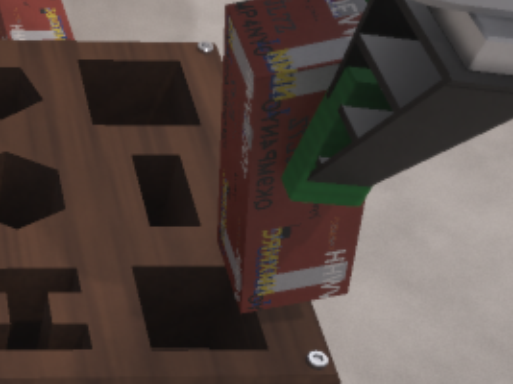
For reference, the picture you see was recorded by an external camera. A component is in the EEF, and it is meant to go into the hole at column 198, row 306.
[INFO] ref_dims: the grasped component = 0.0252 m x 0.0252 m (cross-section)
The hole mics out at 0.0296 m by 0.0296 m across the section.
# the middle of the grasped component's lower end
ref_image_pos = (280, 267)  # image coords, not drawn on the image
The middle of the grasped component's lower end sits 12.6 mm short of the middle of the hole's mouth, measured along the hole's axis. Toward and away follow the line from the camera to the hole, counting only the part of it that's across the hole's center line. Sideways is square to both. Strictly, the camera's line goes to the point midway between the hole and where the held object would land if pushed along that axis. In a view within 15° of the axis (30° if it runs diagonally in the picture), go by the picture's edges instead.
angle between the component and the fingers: 21°
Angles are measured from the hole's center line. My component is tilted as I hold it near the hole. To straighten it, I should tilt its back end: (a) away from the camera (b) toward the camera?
a
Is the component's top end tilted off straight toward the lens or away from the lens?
Toward the lens, 7 degrees.
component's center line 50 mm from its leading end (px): (298, 97)
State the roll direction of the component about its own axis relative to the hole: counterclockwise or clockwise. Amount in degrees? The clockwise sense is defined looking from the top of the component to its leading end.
counterclockwise, 1°
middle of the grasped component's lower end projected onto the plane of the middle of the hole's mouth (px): (264, 303)
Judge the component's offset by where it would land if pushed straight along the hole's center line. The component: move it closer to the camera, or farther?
Closer
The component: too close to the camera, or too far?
Too far
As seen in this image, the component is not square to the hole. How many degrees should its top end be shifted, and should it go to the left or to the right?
12 degrees, to the right
